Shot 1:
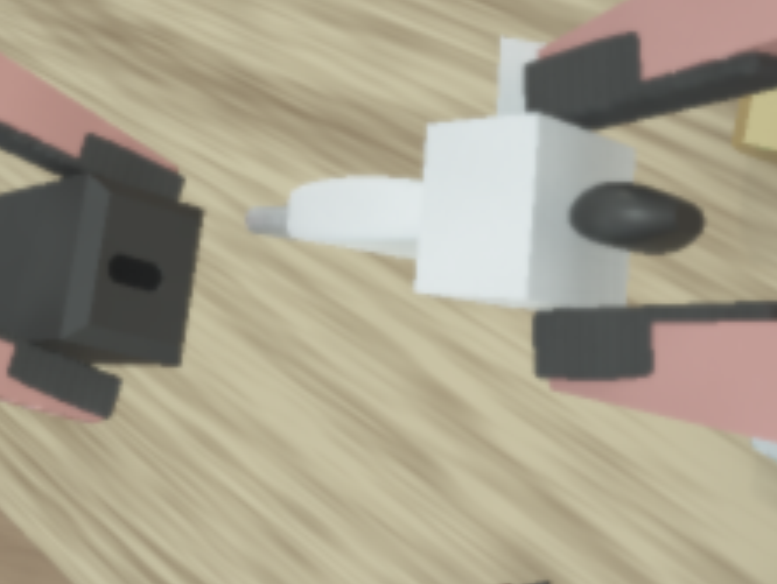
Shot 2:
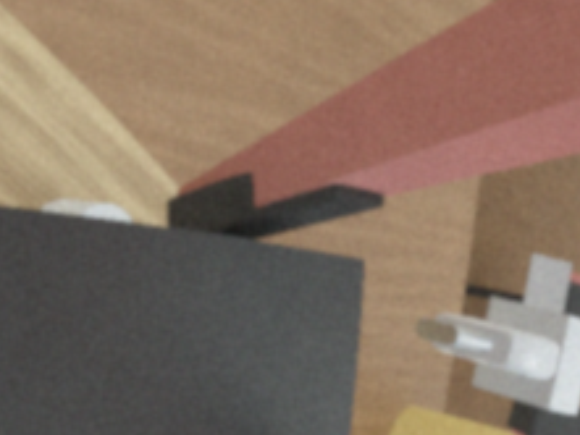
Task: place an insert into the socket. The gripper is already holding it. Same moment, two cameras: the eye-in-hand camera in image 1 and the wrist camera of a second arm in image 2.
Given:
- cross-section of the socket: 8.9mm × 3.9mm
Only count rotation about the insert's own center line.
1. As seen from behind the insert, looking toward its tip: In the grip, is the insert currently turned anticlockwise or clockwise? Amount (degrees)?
Clockwise, 5°
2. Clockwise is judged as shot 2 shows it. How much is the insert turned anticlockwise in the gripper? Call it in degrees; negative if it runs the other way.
+5
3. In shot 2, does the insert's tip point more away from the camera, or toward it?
Toward
